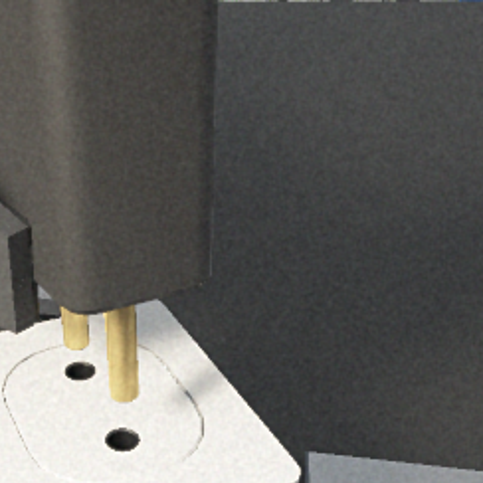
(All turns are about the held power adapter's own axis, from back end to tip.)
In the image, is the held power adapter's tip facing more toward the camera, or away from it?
Away
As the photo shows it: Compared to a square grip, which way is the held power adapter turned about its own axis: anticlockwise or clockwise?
Clockwise
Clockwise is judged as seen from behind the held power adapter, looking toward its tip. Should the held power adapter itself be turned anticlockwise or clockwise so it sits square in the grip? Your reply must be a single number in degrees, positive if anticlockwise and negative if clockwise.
+15.7
